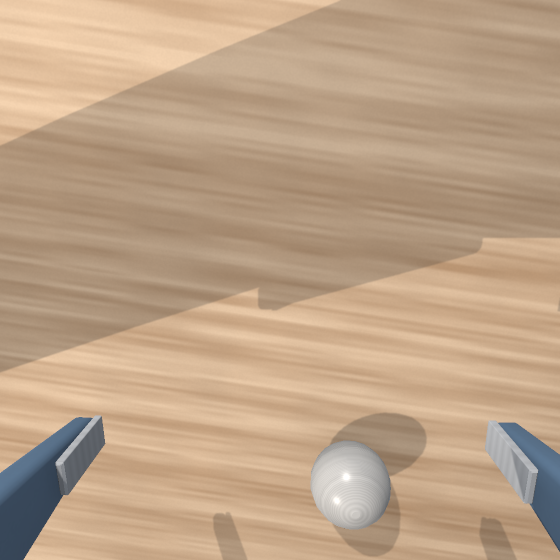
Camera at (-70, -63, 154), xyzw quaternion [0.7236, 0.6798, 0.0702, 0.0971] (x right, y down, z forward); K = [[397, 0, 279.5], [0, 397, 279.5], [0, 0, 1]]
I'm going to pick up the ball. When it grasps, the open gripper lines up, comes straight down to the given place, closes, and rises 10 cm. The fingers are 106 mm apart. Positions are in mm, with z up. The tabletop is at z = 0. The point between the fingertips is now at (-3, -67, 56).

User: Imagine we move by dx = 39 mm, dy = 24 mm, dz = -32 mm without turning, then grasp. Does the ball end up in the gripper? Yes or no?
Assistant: No
